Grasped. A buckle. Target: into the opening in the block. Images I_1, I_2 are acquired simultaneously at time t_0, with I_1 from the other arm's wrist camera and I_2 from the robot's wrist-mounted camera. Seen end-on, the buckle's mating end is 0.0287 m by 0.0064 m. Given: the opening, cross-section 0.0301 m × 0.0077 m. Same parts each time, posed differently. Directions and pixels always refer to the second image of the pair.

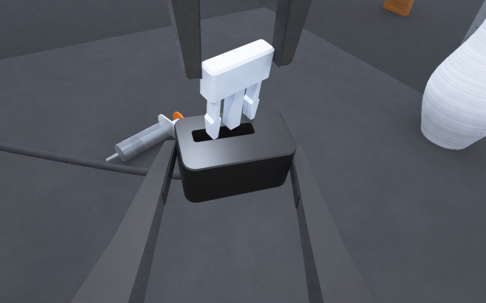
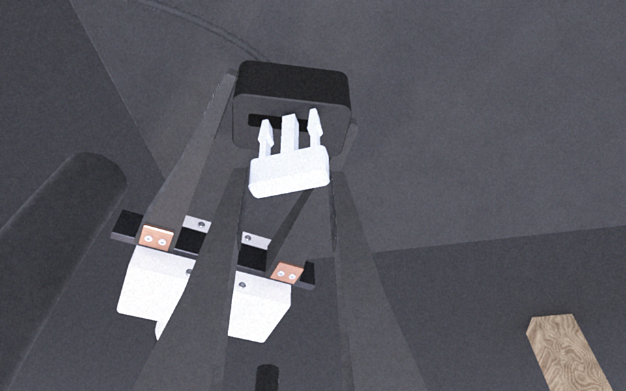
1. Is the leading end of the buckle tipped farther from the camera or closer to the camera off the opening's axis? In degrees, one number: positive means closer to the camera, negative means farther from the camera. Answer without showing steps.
2
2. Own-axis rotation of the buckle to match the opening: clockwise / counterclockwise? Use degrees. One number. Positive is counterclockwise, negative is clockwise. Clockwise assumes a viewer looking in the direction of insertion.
-24
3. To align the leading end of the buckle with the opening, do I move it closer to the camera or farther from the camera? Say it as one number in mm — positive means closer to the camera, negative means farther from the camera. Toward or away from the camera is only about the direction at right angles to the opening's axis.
-3
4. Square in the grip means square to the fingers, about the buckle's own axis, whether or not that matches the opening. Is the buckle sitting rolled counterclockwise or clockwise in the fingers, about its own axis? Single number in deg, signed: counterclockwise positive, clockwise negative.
19
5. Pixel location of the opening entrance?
[280, 123]
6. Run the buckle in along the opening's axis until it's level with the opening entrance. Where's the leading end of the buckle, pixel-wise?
[290, 118]

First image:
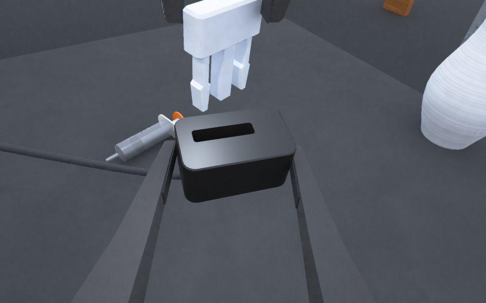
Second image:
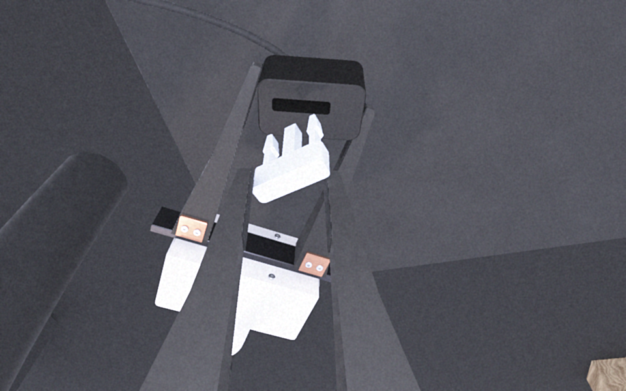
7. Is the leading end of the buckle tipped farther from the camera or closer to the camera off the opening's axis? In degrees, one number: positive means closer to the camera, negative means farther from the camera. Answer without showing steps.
-3
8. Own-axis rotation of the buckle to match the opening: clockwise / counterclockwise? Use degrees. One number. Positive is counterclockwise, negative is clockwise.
-32
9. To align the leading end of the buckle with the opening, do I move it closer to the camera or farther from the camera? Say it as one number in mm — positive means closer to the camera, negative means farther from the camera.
-1
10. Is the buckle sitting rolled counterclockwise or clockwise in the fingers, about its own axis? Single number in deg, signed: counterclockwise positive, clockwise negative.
31
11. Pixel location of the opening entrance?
[301, 106]
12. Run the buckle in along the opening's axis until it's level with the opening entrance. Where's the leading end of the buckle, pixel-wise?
[296, 105]

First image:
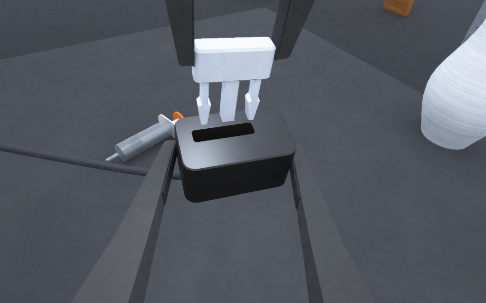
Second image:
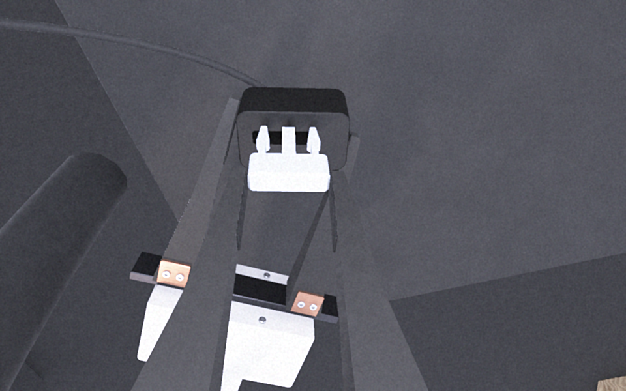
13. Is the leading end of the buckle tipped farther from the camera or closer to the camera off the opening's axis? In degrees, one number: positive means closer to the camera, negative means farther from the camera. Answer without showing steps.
0
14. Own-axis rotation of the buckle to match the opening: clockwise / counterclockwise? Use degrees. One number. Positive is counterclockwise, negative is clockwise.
2
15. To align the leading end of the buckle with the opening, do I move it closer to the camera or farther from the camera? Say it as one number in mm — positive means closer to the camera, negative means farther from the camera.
-5
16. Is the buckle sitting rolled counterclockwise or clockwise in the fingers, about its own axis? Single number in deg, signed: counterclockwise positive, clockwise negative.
0
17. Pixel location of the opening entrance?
[283, 137]
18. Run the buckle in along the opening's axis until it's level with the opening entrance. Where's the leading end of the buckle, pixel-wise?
[288, 128]

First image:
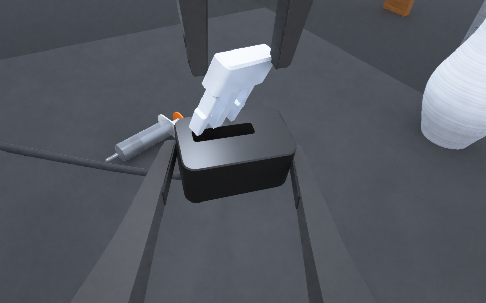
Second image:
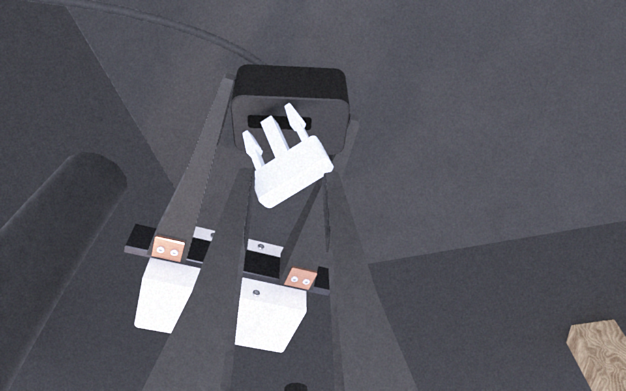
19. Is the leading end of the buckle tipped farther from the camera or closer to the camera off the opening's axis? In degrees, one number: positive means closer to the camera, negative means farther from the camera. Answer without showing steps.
2
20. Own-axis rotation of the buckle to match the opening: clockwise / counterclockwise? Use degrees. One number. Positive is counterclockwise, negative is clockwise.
-30
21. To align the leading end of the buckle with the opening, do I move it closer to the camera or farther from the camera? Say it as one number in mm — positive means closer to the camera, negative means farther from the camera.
-3
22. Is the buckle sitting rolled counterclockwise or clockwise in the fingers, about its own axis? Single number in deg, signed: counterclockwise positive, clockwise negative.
29
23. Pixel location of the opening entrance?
[279, 122]
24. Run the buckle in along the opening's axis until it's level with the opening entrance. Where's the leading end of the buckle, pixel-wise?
[269, 117]

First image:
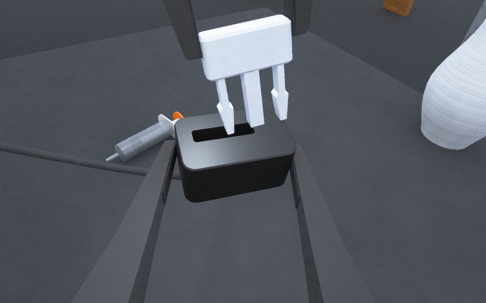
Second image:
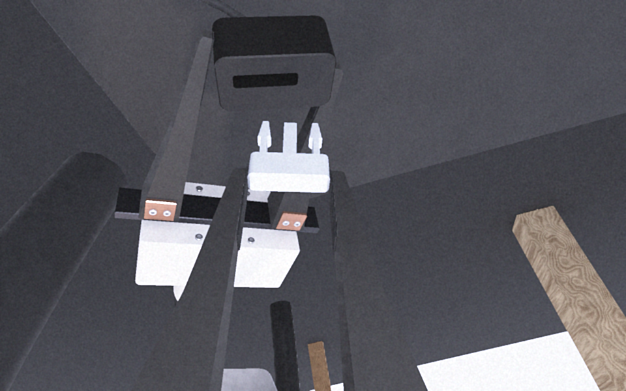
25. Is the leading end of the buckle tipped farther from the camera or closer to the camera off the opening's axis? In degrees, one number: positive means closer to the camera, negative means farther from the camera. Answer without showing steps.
-16
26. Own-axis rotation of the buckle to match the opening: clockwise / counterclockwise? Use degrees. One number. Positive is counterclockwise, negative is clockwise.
0
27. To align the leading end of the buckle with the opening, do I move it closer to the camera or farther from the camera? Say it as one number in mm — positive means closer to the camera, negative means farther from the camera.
15
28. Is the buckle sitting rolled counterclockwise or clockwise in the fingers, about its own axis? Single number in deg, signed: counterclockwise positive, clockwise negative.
0
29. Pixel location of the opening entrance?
[265, 80]
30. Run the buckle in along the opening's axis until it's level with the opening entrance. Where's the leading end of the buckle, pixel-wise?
[285, 100]
